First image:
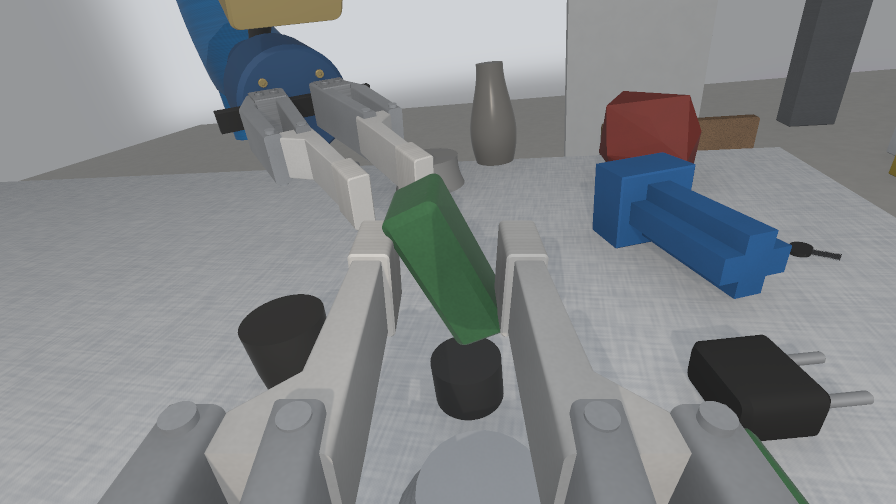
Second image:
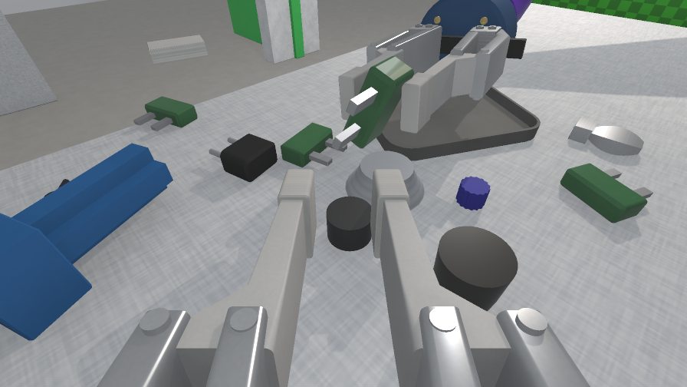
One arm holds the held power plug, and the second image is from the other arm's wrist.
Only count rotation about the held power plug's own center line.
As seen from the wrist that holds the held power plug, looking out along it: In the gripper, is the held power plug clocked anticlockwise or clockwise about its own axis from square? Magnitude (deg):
anticlockwise, 28°
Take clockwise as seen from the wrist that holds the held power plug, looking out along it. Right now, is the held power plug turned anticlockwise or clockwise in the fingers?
anticlockwise
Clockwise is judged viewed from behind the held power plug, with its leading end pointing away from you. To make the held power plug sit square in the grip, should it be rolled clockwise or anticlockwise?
clockwise
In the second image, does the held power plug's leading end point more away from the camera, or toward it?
toward
